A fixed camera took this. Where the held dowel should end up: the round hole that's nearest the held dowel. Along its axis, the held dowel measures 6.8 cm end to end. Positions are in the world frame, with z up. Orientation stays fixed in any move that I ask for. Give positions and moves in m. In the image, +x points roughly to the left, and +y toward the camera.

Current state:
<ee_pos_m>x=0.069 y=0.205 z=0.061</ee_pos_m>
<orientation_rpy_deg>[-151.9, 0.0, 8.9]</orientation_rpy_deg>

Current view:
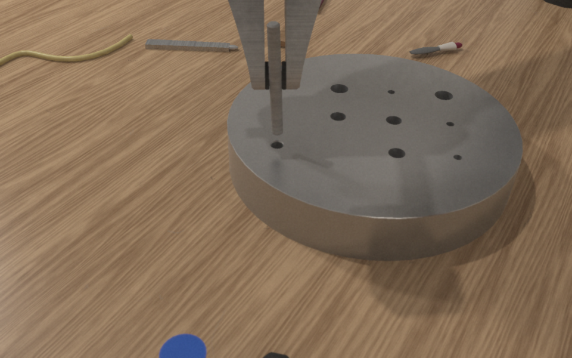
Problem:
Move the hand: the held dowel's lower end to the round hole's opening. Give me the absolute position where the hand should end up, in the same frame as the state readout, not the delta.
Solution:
x=0.069 y=0.202 z=0.051
